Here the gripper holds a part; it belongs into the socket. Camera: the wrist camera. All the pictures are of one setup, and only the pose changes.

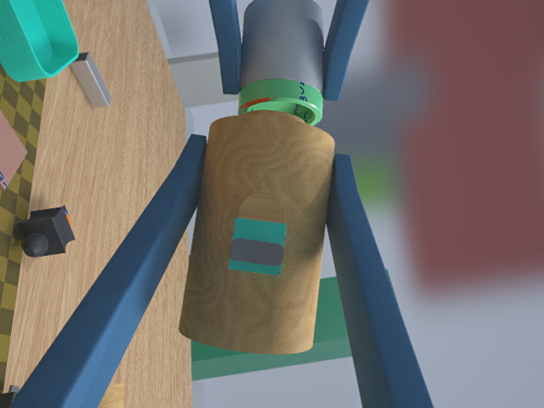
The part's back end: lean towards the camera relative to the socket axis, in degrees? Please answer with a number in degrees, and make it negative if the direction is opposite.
-2.3
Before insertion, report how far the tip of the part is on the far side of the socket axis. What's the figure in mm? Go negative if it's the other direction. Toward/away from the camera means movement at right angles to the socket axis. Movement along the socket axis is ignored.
-6.0
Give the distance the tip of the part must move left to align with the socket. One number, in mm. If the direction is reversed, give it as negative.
-2.1
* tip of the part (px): [274, 122]
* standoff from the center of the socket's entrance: 4.8 mm

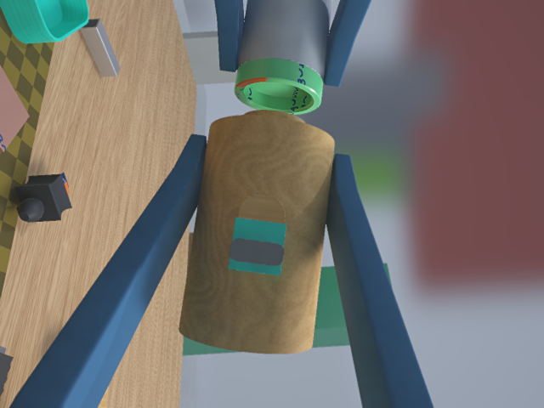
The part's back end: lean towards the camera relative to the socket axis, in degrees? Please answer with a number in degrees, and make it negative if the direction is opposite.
0.0
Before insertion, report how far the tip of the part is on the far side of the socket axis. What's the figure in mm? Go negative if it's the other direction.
0.0
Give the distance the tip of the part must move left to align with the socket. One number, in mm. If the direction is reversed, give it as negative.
0.0
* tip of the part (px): [274, 122]
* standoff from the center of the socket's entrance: 9.3 mm

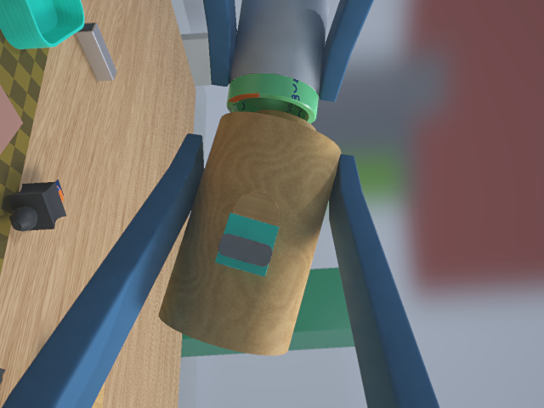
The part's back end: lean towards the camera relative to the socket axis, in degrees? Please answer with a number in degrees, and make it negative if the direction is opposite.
-0.4
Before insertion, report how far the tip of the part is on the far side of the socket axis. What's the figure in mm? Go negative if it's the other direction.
3.7
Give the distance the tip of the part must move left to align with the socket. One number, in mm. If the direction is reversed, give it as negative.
5.5
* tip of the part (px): [284, 124]
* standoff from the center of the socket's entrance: 2.0 mm

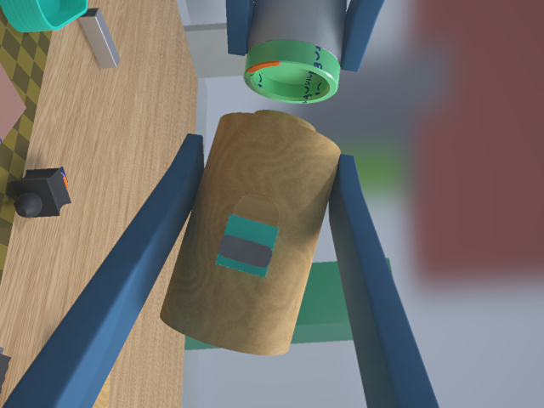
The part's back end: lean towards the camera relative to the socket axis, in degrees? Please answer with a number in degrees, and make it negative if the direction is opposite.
-0.2
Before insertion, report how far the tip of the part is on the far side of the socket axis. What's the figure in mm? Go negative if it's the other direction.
10.9
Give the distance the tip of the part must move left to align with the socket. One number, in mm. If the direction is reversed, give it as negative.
-0.3
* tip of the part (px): [284, 123]
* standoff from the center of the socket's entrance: 10.4 mm

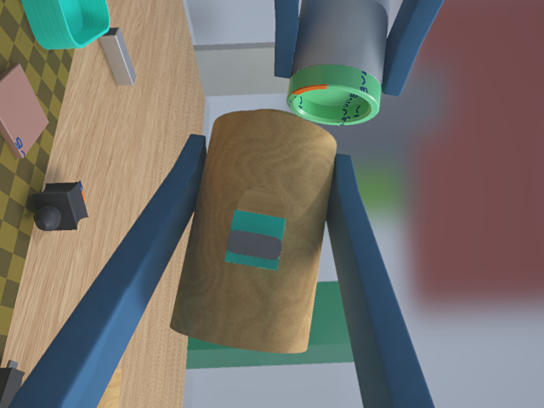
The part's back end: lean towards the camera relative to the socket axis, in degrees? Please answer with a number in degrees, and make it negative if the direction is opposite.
2.1
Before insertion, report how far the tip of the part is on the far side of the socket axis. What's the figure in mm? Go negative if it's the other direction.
7.3
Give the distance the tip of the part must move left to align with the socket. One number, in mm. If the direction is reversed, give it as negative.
-18.9
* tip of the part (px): [277, 123]
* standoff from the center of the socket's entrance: 5.8 mm

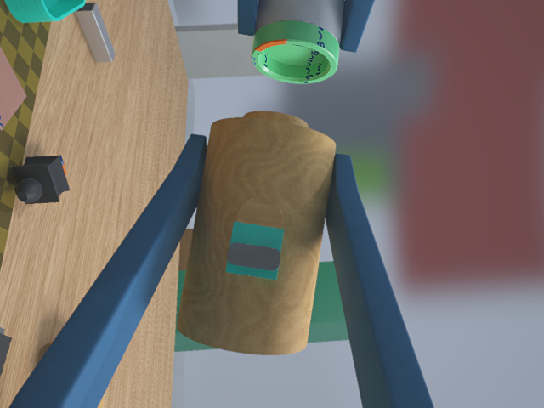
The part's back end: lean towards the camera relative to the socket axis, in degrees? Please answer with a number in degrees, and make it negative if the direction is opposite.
-3.0
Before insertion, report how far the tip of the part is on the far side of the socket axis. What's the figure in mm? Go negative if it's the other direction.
-0.2
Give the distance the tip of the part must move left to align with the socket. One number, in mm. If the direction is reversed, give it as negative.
-3.9
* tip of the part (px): [275, 122]
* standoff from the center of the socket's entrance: 23.5 mm

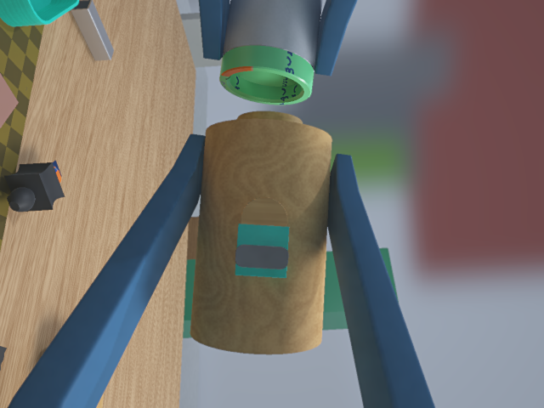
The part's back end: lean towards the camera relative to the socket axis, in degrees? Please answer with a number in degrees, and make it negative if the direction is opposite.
-0.2
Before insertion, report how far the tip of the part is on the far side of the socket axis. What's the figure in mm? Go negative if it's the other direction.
7.0
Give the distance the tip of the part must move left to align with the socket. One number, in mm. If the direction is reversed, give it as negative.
3.2
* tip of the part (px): [269, 121]
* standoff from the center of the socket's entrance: 9.5 mm

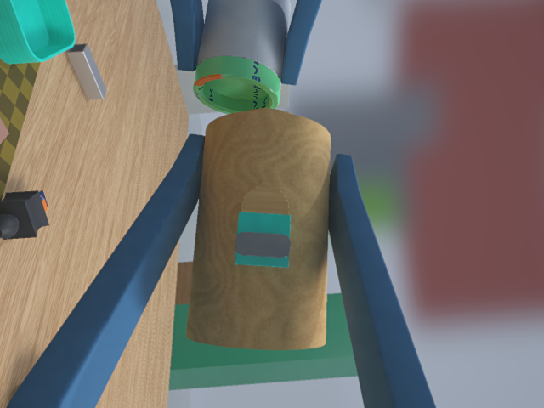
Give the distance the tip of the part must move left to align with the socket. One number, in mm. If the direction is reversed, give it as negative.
13.6
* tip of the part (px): [269, 122]
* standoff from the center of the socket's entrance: 8.2 mm
